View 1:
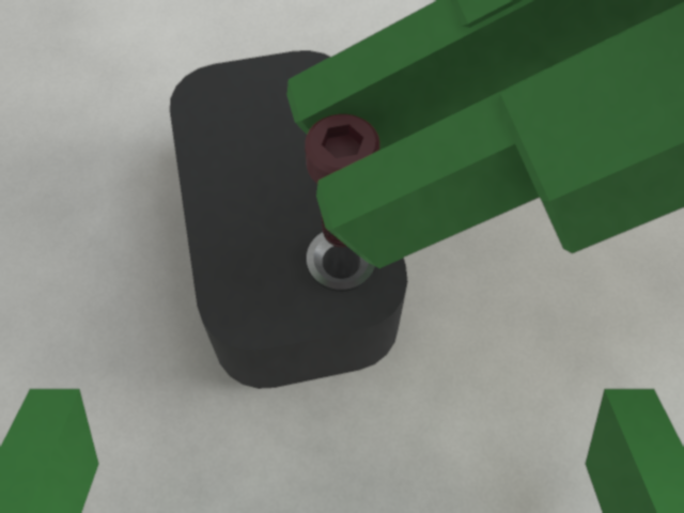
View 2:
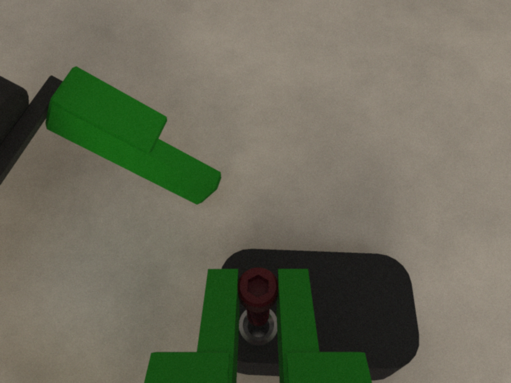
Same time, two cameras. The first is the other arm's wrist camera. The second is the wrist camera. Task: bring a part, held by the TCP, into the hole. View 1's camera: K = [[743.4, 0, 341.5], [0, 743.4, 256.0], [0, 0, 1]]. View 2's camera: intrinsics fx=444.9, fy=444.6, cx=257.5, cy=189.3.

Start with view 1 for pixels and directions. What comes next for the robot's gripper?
It's lined up and straight, so slide it straight in.
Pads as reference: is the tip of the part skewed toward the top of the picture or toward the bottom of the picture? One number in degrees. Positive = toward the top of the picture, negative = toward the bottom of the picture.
0
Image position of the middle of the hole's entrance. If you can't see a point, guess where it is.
(341, 257)
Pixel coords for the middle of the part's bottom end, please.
(341, 230)
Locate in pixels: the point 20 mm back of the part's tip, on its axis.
(342, 175)
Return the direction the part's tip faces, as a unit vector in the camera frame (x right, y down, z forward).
[-0.01, 0.46, 0.89]
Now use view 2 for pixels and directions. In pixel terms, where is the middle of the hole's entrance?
(258, 324)
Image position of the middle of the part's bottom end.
(258, 315)
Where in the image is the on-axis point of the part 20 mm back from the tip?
(258, 297)
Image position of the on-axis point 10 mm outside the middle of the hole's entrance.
(258, 317)
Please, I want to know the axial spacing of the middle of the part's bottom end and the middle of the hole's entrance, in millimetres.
12.0
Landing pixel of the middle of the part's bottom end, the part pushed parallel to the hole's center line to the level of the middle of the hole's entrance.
(258, 324)
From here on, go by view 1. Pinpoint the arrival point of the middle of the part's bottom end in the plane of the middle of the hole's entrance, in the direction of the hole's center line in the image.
(341, 258)
